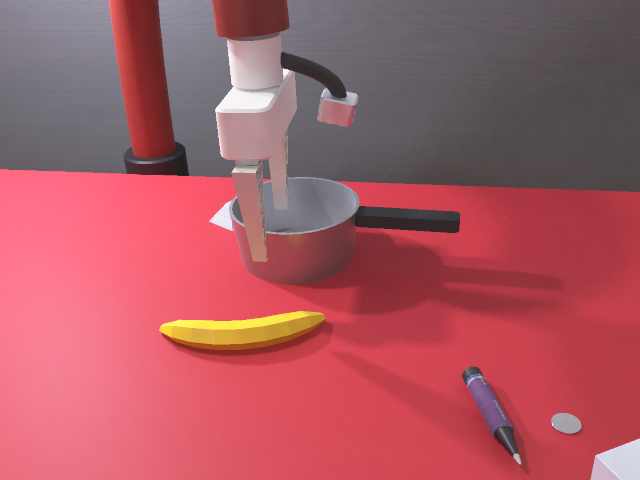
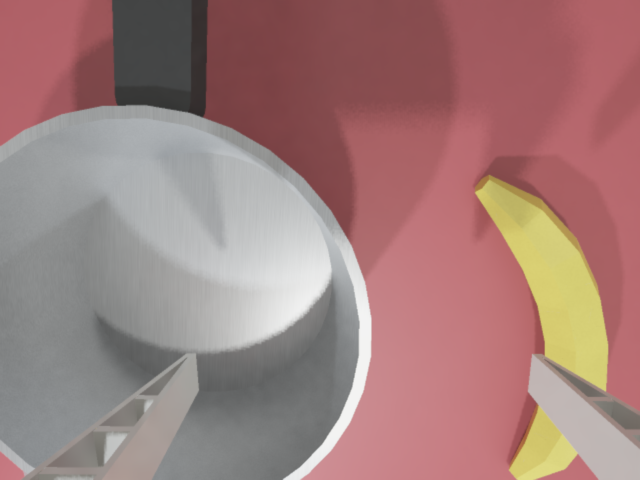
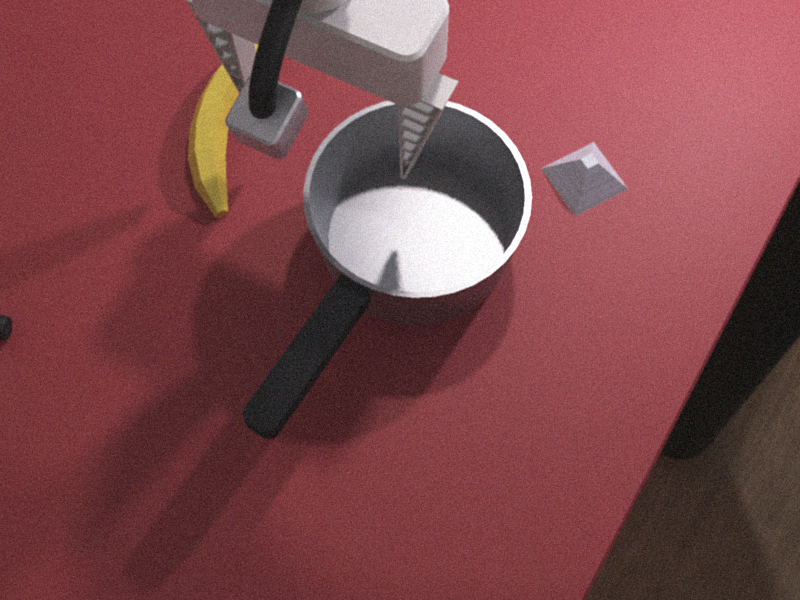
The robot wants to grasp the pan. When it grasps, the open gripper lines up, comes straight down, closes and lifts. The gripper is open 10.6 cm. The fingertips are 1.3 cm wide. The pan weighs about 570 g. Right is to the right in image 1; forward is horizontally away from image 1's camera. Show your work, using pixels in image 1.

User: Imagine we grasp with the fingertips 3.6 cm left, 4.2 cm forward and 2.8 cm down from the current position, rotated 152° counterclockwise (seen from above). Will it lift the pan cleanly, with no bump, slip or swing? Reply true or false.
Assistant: Open fingertips: (207, 260) and (273, 219)
Their height above the table: 3.5 cm
Way in: clear.
The fingers overlap it by 2.8 cm from their tips.
Width at the pads: 1.6 cm
Once gripped, the pads press on it about 25° from head-on.
Weight: about 570 g
Center of mass: (301, 235), 7.2 cm horizontally from the middle of where it's gripped
That's more twist than the pads can resist.
Answer: false
